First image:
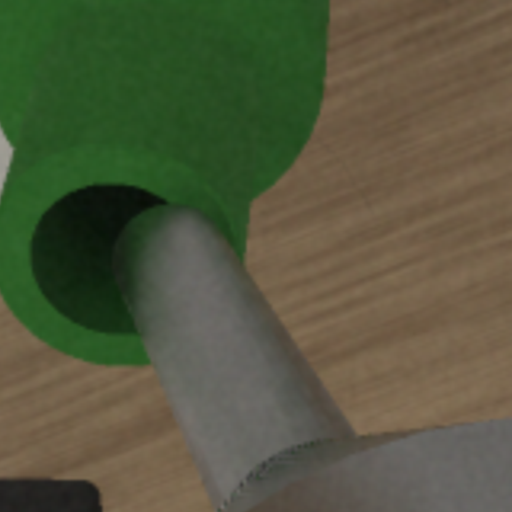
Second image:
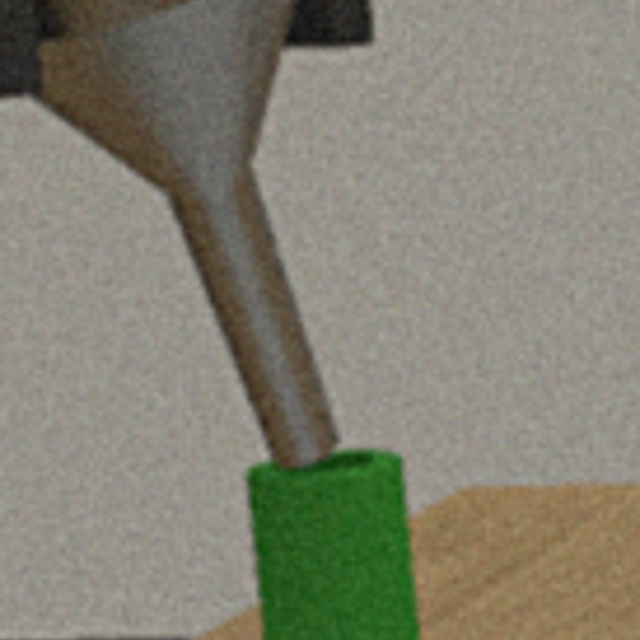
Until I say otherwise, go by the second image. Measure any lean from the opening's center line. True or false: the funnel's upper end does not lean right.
true

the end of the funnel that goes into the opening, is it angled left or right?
right

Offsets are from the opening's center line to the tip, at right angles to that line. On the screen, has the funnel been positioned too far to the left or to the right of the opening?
It has been positioned too far to the left.

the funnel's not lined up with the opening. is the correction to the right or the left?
to the right

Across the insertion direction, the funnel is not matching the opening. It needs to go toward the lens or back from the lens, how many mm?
Back from the lens, 4.7 mm.

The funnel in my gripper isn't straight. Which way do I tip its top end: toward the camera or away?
Away from the camera.

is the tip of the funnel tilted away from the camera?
yes

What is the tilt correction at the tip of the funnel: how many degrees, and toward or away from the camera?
13° toward the camera
